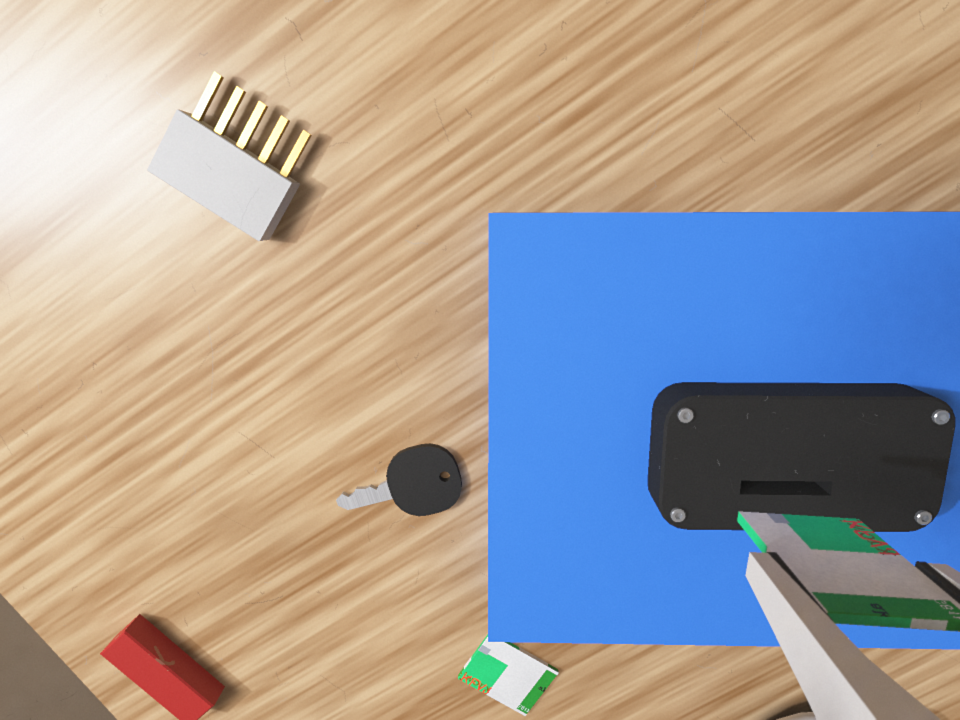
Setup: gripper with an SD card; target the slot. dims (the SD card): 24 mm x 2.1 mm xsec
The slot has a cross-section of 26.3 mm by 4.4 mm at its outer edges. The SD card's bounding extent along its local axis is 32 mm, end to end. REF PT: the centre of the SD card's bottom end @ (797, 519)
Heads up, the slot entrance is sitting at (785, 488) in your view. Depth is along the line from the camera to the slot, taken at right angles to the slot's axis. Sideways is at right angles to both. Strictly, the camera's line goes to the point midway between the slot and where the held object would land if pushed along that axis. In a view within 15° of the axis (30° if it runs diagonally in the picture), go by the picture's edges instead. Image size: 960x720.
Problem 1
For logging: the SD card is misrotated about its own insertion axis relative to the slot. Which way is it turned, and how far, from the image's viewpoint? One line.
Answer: clockwise 3 degrees

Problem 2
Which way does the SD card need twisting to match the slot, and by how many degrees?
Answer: Counterclockwise, 3°

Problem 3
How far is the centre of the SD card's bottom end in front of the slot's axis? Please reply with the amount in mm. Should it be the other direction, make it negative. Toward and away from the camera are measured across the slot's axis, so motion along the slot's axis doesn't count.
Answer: 29

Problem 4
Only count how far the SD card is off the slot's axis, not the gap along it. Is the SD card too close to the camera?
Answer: Yes.

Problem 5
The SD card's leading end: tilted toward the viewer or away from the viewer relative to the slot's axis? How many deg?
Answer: 0°

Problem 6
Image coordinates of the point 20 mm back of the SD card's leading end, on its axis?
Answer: (853, 576)

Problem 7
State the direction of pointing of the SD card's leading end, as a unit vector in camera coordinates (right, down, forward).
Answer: [0.03, -0.22, 0.97]

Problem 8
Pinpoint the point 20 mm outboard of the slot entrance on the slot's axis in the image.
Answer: (821, 521)

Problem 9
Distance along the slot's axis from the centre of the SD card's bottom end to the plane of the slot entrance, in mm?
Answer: 52 mm

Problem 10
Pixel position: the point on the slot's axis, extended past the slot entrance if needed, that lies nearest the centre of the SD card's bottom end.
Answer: (903, 598)

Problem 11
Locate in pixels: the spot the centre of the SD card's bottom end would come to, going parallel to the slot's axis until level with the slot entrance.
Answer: (708, 429)
